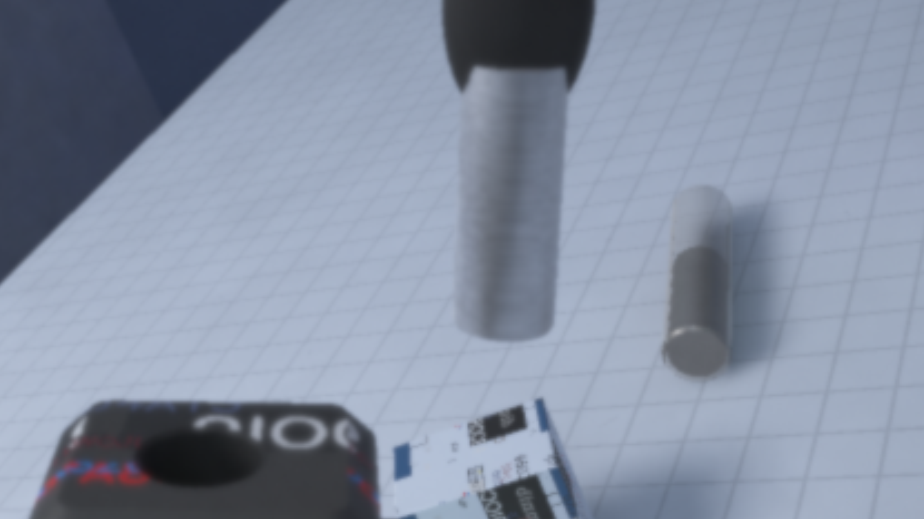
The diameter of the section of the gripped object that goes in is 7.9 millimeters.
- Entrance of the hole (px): [200, 455]
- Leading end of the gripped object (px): [502, 323]
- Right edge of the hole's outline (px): [262, 457]
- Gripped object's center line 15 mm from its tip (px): [511, 138]
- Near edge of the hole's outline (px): [193, 486]
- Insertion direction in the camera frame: [0.00, 0.96, 0.28]
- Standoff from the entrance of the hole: 1.0 mm
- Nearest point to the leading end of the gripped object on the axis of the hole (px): [200, 441]
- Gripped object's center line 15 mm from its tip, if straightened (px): [511, 138]
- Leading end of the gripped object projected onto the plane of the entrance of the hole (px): [502, 335]
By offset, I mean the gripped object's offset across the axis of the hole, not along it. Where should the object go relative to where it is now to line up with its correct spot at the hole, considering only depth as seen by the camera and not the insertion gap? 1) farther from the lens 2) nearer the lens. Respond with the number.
2
